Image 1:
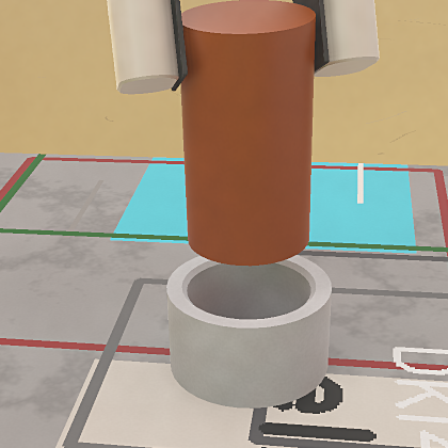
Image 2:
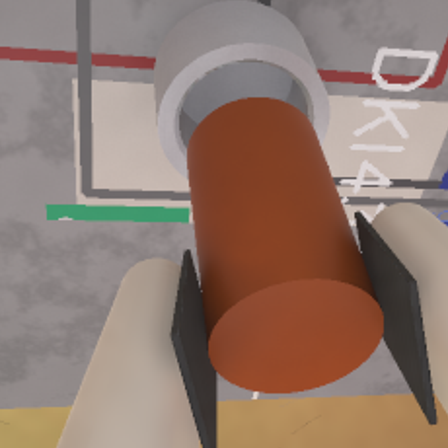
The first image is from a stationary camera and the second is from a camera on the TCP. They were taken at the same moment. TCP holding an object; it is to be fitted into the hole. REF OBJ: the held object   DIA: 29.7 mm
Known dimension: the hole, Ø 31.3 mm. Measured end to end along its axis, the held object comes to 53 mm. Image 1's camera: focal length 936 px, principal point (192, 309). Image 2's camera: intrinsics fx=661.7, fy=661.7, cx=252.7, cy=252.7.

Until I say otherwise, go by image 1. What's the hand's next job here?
It's lined up and straight, so guide it straight in.
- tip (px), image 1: (248, 237)
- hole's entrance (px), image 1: (248, 284)
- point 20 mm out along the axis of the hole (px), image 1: (248, 212)
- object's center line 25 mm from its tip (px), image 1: (247, 140)
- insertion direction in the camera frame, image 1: [0.03, 0.86, 0.51]
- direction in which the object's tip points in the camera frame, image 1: [0.04, 0.86, 0.51]
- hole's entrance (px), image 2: (245, 125)
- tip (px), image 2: (252, 155)
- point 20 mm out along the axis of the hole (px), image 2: (257, 175)
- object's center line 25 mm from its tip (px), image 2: (270, 229)
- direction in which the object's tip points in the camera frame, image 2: [-0.14, -0.69, 0.71]
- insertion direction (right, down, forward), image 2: [-0.15, -0.68, 0.72]
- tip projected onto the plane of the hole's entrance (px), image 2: (244, 123)
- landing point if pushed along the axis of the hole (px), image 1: (248, 284)
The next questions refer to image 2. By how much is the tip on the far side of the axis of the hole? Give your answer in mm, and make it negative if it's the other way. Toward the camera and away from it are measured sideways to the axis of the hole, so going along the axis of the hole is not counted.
-0.4
